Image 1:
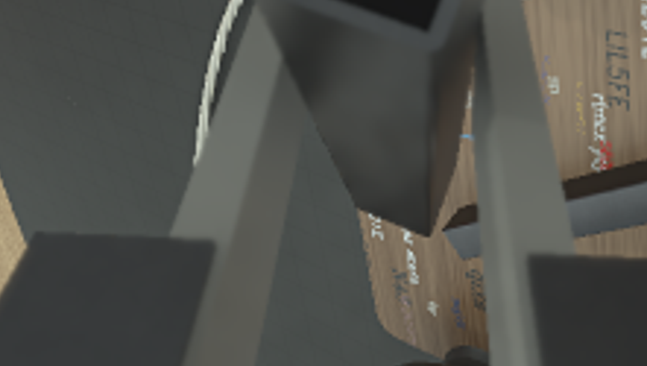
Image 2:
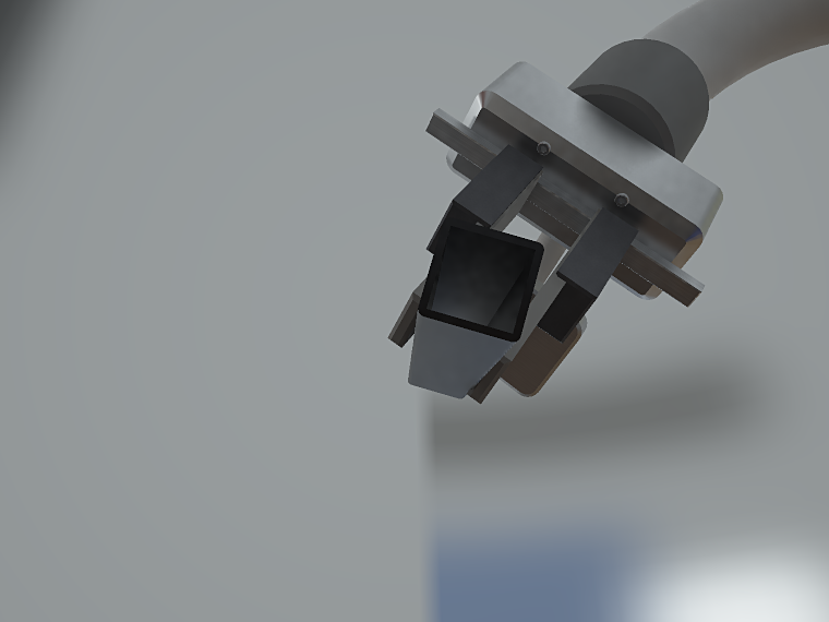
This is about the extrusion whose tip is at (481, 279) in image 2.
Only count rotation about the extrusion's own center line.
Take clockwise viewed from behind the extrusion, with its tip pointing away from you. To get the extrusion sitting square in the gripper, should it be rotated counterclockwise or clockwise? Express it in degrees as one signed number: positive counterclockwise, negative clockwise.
19
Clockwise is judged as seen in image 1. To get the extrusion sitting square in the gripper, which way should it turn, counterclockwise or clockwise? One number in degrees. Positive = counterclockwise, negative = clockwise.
19
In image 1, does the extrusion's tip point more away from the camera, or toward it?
Away
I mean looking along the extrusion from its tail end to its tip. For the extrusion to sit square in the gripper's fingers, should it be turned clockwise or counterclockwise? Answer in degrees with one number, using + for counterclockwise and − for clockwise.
19
